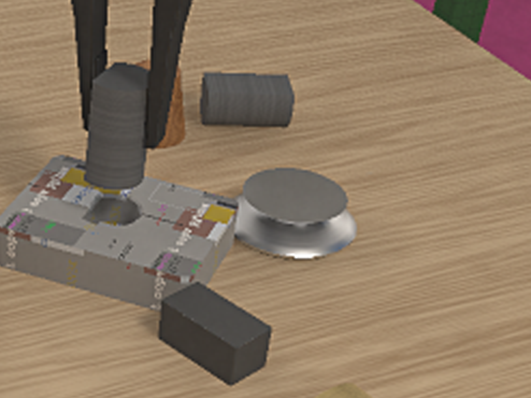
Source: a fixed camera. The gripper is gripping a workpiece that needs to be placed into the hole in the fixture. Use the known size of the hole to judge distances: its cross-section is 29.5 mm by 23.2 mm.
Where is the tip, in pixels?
(111, 174)
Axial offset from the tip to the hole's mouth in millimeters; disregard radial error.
17.5 mm
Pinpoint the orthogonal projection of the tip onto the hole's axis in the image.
(111, 174)
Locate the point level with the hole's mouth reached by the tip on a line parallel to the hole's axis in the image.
(109, 208)
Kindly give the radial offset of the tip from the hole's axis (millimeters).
0.1 mm
